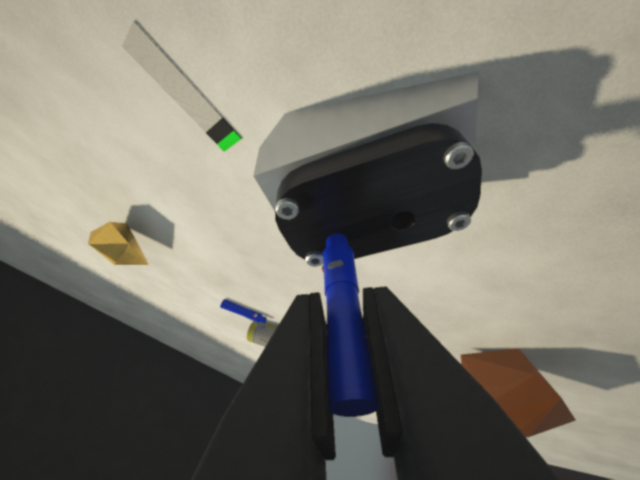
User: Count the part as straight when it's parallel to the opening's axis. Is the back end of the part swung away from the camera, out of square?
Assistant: No
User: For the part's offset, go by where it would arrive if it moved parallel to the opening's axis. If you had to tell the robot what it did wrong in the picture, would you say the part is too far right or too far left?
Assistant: I'd say it's too far left.
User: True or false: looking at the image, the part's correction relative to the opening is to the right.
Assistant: True
